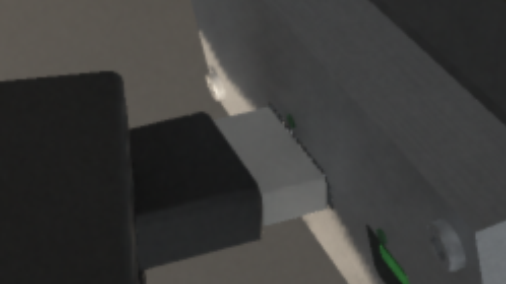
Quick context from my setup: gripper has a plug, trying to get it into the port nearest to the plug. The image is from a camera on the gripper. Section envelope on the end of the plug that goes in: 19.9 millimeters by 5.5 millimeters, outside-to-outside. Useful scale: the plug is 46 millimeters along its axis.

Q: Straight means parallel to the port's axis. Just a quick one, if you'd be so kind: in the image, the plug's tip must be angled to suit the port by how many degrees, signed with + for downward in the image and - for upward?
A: -6°

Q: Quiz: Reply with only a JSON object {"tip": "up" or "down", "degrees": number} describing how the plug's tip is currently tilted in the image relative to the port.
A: {"tip": "down", "degrees": 6}

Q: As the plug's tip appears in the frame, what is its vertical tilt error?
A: Tip tilted down

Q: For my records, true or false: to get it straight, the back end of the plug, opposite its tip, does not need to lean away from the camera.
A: False
